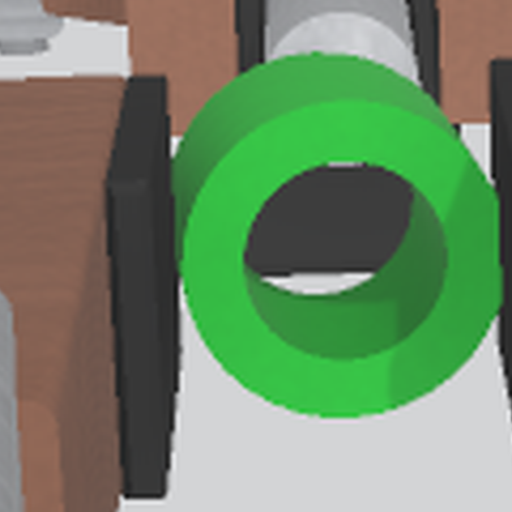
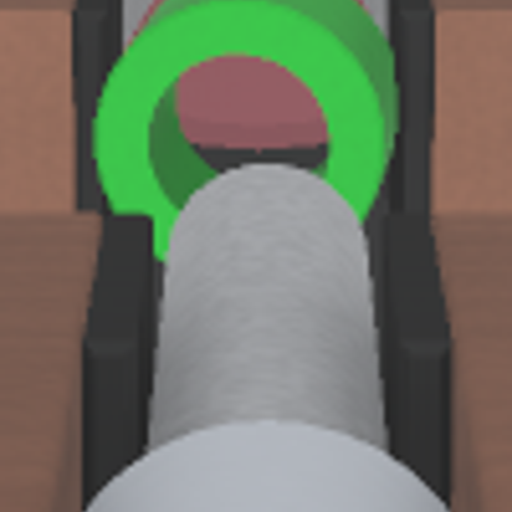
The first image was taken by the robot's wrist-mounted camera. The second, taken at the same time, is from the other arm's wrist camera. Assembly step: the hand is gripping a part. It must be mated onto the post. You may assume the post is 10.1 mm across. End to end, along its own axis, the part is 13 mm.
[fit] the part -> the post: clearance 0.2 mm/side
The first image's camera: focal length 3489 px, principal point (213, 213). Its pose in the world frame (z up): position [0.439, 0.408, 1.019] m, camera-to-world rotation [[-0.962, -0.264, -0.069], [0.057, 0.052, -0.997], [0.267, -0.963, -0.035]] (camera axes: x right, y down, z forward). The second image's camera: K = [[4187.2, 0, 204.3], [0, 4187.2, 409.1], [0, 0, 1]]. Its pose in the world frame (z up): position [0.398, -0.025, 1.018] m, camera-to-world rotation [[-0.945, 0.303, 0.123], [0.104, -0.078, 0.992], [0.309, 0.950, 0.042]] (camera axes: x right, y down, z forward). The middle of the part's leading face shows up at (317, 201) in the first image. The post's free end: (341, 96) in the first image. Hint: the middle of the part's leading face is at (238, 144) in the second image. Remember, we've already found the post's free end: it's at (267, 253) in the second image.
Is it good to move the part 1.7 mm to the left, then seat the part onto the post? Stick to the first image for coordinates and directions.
Not yet. That move goes the wrong way. Swing the part's rear end 6° to the left, pivoting on its leading end. Shift the part 1.7 mm to the right. Then slide it straight on.
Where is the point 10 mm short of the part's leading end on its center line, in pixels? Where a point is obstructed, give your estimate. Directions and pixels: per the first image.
(338, 245)
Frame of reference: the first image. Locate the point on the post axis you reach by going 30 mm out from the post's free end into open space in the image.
(348, 206)
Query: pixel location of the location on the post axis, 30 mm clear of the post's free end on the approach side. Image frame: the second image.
(267, 138)
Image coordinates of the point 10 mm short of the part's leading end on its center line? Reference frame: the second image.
(256, 111)
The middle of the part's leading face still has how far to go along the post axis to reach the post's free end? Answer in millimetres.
30.3 mm
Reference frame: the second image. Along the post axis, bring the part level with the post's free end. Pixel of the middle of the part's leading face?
(234, 261)
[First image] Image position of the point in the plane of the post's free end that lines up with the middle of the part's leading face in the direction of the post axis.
(315, 90)
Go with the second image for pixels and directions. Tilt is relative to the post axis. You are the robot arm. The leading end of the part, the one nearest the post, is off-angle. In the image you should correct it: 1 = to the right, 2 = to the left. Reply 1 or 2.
1
